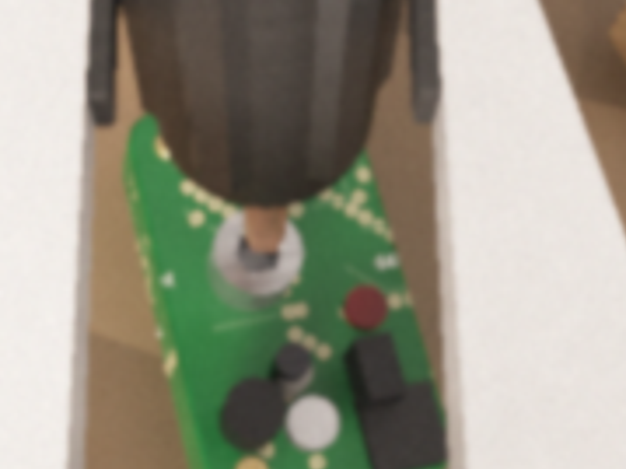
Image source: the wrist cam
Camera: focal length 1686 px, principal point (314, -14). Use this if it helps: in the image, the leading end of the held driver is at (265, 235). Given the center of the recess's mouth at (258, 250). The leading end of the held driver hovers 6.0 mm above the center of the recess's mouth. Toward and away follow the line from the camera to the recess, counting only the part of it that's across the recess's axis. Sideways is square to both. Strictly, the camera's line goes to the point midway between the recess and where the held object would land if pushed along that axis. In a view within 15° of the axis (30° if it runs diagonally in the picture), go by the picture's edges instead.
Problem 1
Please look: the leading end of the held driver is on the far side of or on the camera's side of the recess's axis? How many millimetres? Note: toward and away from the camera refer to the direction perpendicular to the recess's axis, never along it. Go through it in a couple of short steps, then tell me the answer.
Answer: Lower end at (265, 235), recess at (258, 250)
Gap along the axis ≈ 6.0 mm
Pushed straight in, it lands at (258, 251)
Its miss has a component of 0.3 px towards the camera
Scale that way ≈ 7.48 px/mm
Offset = 0.3 / 7.48 = 0.0 mm
Final answer: 0.0 mm
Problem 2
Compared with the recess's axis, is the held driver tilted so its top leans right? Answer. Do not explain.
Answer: no
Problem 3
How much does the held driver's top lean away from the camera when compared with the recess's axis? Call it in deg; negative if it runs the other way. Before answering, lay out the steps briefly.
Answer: Lower end at (265, 235)
50 mm back along its center line: (264, 83)
If it were straight, that would be at (342, 65)
The difference has a component of 45.2 px towards the camera
At about 9.21 px/mm, that's 45.2 / 9.21 = 4.9 mm
Its top leans asin(4.9 / 50) = 6° that way, so its lower end points away from the camera
Final answer: -6
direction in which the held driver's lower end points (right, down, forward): [-0.02, 0.43, 0.90]
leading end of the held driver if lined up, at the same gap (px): (265, 235)
